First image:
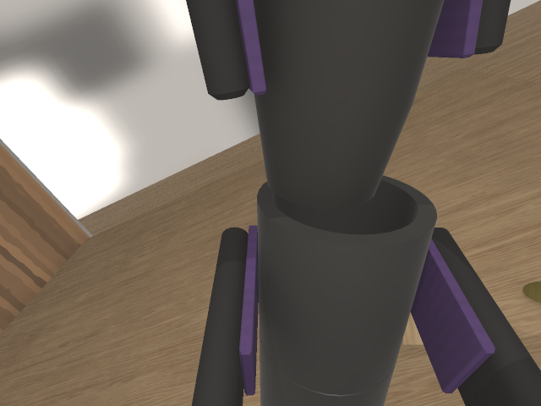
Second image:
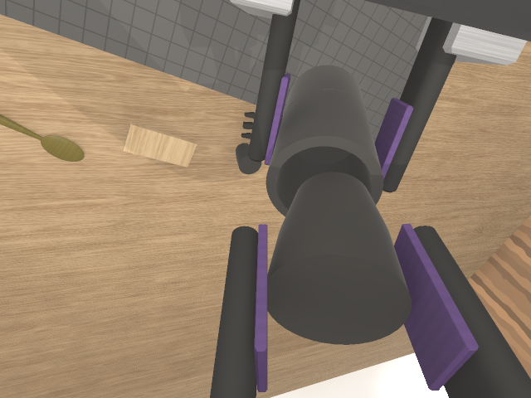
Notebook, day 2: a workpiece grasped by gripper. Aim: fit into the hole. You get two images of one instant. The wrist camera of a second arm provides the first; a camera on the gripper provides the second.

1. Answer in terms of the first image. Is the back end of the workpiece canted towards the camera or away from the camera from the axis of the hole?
Towards

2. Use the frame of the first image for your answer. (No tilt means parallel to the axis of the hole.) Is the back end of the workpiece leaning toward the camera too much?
Yes

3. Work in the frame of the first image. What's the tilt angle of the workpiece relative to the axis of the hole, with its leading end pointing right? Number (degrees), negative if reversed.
-2

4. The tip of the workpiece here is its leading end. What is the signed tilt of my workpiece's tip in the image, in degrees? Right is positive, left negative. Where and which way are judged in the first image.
-2°

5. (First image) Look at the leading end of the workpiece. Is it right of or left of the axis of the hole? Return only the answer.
Left

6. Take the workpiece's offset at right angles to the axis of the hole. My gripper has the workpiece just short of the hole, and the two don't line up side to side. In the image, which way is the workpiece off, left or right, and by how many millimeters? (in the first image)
Left, 5 mm

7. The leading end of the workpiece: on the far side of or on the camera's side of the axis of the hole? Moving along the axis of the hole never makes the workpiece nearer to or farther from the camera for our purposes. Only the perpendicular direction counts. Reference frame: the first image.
Far side
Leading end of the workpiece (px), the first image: x=320, y=181
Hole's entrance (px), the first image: x=342, y=196
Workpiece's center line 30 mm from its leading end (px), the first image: x=340, y=16
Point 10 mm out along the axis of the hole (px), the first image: x=348, y=148
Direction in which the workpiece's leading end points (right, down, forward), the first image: [-0.03, 0.87, 0.49]
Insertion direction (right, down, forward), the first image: [-0.01, 0.90, 0.43]
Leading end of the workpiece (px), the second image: x=331, y=203
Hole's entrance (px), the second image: x=322, y=187
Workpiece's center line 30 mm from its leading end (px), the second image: x=333, y=283
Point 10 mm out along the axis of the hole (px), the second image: x=322, y=209
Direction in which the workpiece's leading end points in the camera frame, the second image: [0.16, -0.57, 0.81]
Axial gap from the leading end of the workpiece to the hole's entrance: 0.2 cm
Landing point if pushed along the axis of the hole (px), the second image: x=331, y=200
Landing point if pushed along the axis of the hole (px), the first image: x=319, y=188

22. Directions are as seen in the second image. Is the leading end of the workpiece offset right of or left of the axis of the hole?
Right
